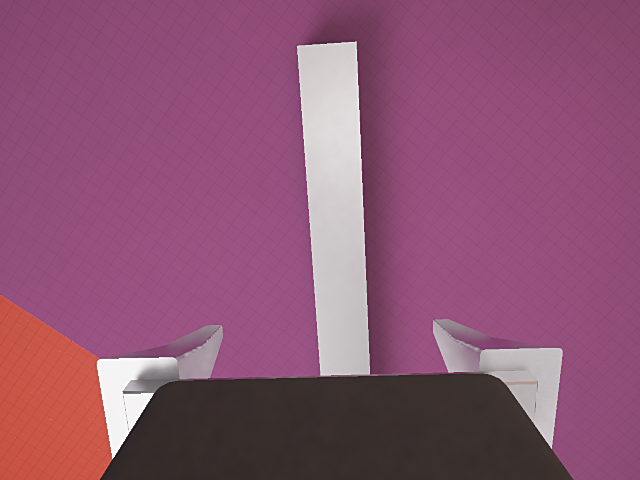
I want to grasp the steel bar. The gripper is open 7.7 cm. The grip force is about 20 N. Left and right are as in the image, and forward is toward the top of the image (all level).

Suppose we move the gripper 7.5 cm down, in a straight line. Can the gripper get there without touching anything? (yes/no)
yes

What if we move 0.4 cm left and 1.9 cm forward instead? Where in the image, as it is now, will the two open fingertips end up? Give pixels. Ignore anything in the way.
(208, 282) and (424, 276)

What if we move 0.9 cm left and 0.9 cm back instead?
(200, 354) and (407, 349)

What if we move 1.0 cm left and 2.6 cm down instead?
(211, 303) and (393, 298)

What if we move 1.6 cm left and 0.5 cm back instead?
(180, 343) and (389, 338)
